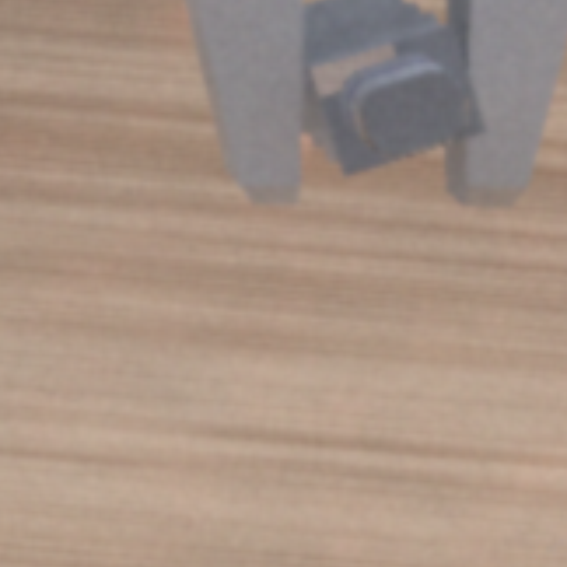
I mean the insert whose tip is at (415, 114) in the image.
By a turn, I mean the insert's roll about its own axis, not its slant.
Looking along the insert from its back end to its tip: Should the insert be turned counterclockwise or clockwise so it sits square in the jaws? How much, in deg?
Counterclockwise, 18°

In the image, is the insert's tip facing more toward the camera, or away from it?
Toward
